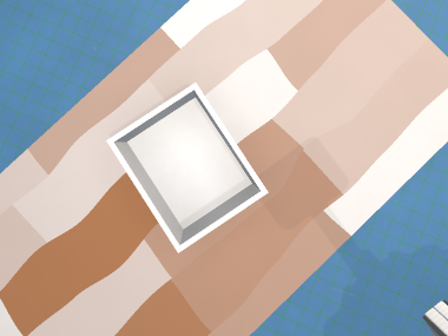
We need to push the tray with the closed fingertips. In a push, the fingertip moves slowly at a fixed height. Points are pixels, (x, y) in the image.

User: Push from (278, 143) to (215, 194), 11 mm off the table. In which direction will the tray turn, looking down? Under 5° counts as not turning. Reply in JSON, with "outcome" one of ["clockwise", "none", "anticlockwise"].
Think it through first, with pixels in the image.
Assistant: In the image, it goes mostly left.
The center of mass is at (188, 163).
The push's line passes below the center of mass.
Pushing left, below the center of mass, turns it clockwise.
Answer: {"outcome": "clockwise"}
